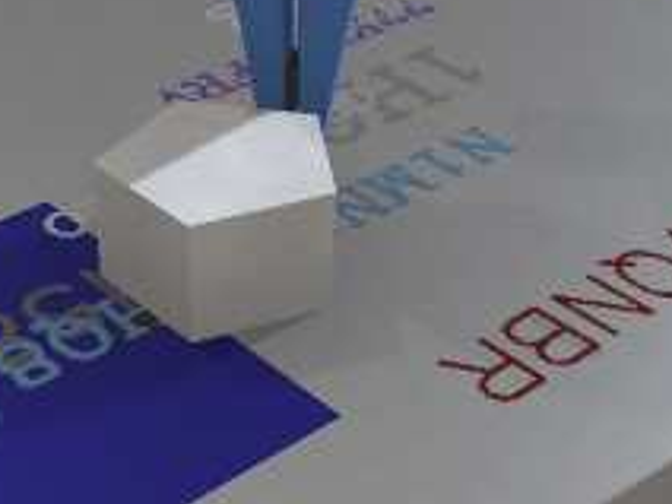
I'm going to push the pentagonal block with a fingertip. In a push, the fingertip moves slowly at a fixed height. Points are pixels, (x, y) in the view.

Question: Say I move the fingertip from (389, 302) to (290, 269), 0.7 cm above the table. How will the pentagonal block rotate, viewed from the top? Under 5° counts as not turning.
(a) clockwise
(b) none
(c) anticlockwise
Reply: b
